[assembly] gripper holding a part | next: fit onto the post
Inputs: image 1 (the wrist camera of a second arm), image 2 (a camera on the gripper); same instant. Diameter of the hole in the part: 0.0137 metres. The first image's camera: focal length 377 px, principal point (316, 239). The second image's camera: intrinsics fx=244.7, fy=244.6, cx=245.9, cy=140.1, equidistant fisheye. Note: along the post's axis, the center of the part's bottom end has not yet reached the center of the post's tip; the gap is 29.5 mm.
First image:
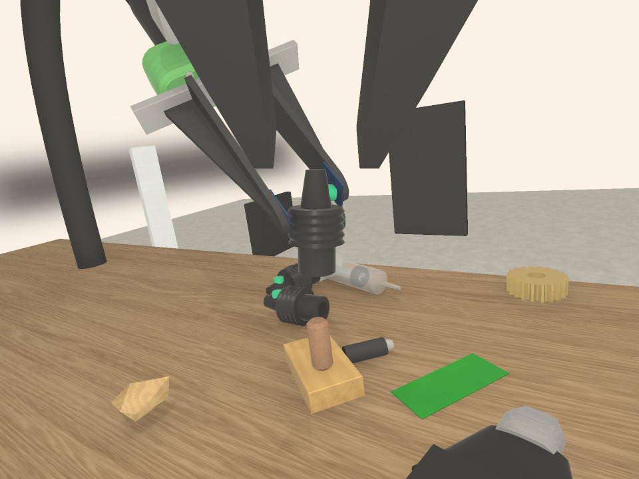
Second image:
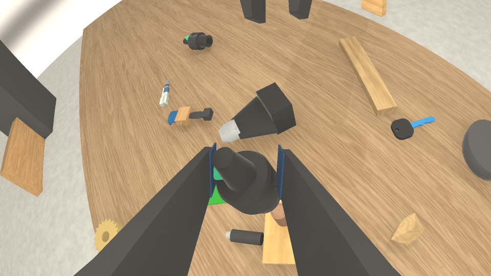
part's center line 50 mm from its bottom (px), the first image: (315, 181)
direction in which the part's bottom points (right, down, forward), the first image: [0.01, 0.98, 0.21]
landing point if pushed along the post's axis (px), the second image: (273, 210)
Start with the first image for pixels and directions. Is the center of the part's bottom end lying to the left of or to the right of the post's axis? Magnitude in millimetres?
right, 3.8 mm
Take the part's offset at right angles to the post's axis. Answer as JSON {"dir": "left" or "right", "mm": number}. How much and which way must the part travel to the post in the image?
{"dir": "left", "mm": 3.8}
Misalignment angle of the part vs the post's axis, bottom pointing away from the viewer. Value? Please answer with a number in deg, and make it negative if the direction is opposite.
-2
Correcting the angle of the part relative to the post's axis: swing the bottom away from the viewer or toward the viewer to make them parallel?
away
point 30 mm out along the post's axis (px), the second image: (270, 197)
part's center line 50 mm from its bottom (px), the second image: (228, 163)
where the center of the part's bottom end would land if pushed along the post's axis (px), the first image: (323, 318)
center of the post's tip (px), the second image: (278, 210)
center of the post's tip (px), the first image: (316, 320)
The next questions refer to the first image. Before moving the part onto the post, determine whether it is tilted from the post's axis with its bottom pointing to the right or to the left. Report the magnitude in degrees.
left, 6°
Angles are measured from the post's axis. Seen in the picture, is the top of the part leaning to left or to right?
right
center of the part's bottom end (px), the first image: (316, 271)
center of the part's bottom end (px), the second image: (264, 197)
